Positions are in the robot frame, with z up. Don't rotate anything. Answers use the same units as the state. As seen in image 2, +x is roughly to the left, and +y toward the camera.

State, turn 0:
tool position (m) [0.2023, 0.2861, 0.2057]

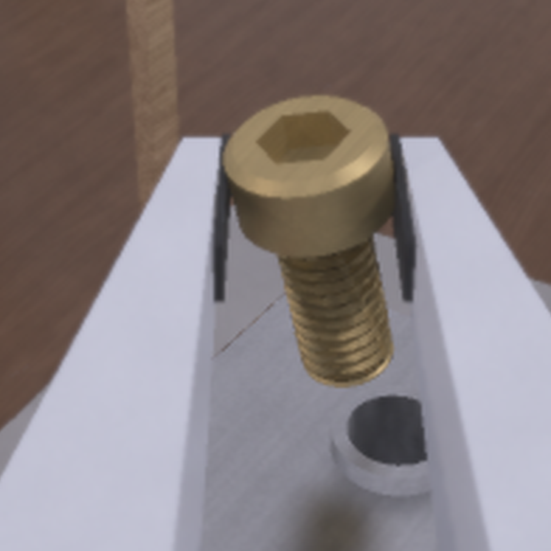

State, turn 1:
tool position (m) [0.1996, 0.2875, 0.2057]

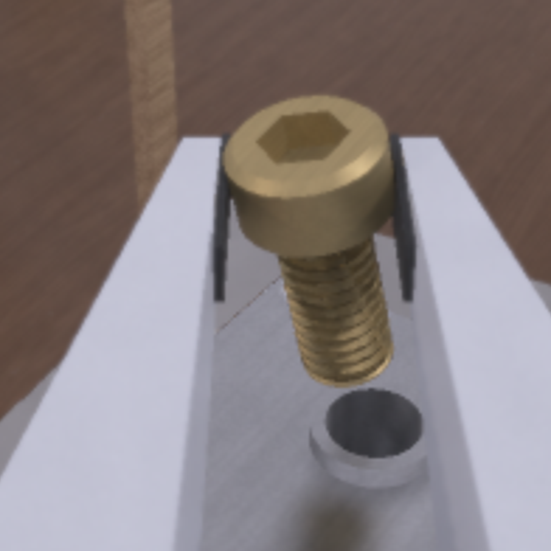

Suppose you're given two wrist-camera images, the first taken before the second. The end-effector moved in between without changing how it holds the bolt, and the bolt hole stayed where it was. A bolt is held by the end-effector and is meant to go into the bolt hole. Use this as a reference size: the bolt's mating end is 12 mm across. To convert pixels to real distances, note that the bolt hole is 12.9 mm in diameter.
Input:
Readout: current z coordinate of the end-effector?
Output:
0.2057 m
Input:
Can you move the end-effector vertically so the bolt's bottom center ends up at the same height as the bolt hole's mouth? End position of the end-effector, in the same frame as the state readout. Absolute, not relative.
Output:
[0.1996, 0.2875, 0.1946]
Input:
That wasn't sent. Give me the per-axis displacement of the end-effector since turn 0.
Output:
[-0.0027, 0.0014, 0.0000]
